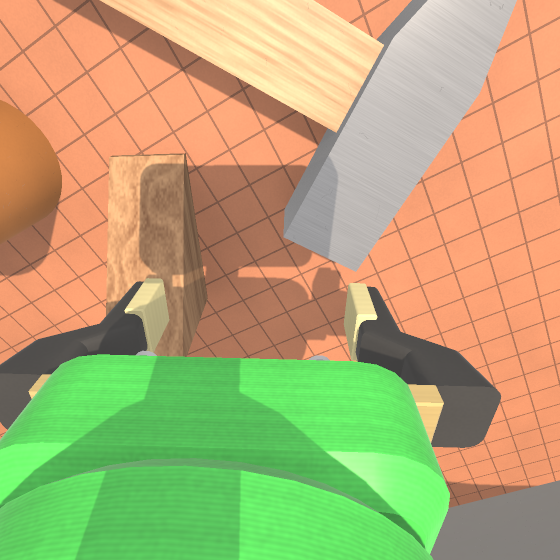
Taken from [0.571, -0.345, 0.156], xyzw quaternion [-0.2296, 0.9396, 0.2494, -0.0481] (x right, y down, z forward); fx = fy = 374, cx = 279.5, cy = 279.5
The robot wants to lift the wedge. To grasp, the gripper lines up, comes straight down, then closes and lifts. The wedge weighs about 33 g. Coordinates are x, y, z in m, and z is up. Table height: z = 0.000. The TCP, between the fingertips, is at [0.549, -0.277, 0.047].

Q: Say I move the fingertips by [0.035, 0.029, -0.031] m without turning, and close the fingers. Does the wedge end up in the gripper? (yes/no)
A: yes

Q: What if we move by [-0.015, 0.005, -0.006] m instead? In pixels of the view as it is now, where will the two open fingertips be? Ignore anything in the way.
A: [203, 317] and [369, 321]
